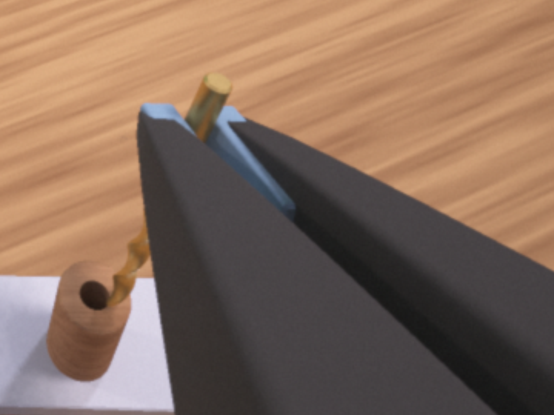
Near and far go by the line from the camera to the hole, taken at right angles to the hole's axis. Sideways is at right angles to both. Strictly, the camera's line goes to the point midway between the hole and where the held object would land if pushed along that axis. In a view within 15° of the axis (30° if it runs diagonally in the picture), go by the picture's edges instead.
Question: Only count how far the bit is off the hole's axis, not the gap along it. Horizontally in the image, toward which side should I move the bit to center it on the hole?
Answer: The left.

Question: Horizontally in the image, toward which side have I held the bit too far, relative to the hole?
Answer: The right.

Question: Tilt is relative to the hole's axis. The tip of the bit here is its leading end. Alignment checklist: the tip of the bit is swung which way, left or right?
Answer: left

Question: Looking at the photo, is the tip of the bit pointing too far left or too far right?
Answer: It's pointing too far left.

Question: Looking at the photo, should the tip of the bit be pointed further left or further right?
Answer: It should be pointed further right.

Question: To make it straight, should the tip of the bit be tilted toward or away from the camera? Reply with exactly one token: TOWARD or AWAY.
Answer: AWAY
